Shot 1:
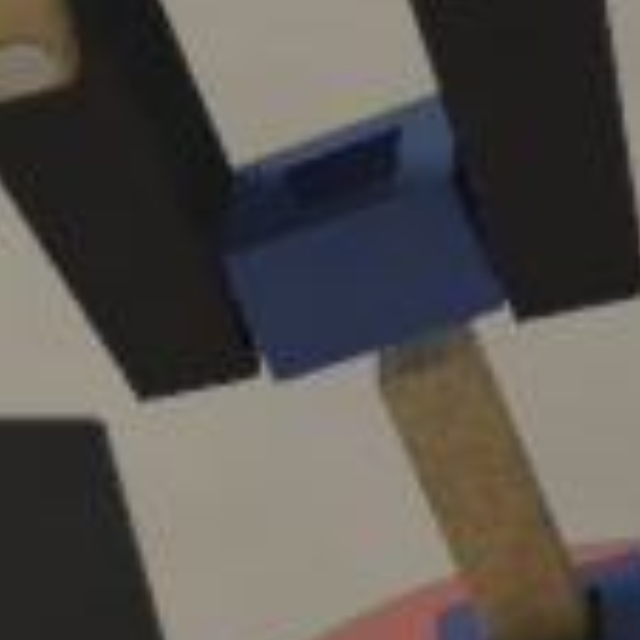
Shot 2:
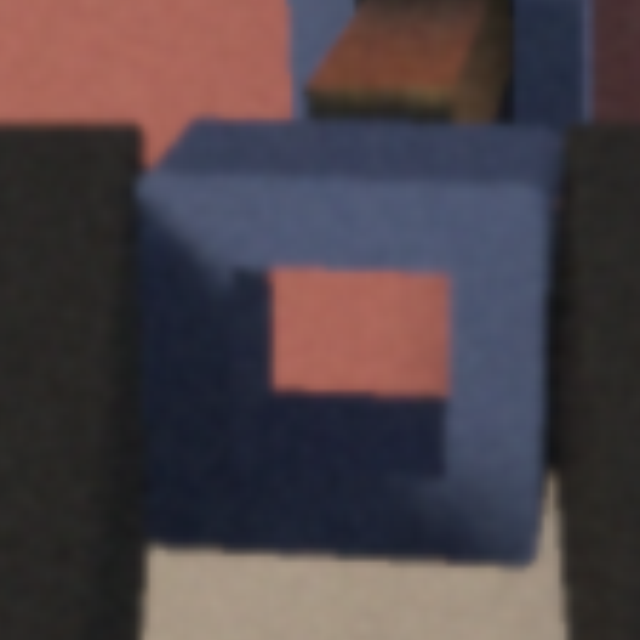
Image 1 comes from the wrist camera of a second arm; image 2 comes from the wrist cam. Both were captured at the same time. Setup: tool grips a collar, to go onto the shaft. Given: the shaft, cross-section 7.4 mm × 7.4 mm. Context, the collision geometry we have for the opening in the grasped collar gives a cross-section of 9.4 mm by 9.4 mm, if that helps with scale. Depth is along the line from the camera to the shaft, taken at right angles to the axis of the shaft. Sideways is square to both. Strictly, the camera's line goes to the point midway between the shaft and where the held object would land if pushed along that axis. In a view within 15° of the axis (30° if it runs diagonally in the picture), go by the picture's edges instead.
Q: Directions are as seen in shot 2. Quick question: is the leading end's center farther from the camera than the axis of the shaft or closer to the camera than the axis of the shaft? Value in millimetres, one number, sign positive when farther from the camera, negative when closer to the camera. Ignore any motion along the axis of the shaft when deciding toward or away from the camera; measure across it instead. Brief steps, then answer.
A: Shot 2: leading end at [370, 299], shaft at [380, 158]
Shot 1: leading end at [392, 297], shaft at [422, 349]
Let g be the gap along the axis, d the offset away from shot 2's camera, and s the offset to the right in shot 2
s ≈ 2.4 mm
In shot 2 it looks 6.2 mm out along the axis: 0.27 g + 0.96 d - 0.03 s = 6.2
In shot 1 it looks 4.4 mm out along the axis: 0.91 g - 0.33 d - 0.23 s = 4.4
Solving: g = 7.1 mm, d = 4.5 mm
Answer: 4.5
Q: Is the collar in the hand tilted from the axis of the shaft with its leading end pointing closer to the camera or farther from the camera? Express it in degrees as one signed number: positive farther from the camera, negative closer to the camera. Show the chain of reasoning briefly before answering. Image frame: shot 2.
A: If it were straight, the collar would be seen about 19° from end-on
It's seen about 19° from end-on
Its back end leans 19 - 19 = 0°
Answer: 0
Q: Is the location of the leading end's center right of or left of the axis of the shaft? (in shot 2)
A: right
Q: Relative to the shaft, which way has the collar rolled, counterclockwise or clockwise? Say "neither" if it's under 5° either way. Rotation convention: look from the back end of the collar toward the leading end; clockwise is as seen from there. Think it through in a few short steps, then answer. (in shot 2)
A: Across its leading end, its midline runs from [188, 292] to [556, 306]
Matched to the shaft, that would run from [188, 298] to [556, 300]
So it's rolled about 2° clockwise
Answer: neither
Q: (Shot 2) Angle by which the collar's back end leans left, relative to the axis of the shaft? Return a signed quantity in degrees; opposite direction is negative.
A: 0
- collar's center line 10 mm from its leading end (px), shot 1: [342, 182]
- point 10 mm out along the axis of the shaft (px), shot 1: [375, 238]
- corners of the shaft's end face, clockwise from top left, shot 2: [303, 87], [452, 86], [455, 229], [309, 229]
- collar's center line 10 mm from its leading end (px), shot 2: [342, 366]
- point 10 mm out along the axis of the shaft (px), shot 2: [354, 211]
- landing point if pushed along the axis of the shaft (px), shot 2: [388, 257]
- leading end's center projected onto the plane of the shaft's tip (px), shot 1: [426, 377]
